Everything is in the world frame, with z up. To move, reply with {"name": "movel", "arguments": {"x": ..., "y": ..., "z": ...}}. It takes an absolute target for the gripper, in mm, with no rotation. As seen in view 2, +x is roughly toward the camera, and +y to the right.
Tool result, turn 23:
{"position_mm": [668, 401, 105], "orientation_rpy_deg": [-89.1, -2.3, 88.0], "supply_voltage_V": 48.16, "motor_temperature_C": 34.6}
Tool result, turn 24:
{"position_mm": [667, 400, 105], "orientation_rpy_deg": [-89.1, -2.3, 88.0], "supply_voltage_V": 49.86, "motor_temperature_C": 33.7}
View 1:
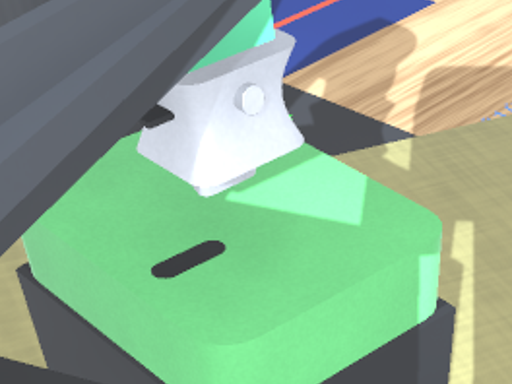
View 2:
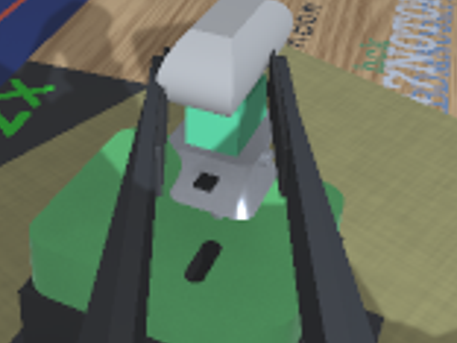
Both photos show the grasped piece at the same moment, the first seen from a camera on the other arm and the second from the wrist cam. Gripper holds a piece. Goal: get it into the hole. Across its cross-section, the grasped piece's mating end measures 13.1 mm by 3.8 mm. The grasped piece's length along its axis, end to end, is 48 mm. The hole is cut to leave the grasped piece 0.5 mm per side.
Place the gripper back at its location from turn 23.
{"name": "movel", "arguments": {"x": 668, "y": 401, "z": 105}}
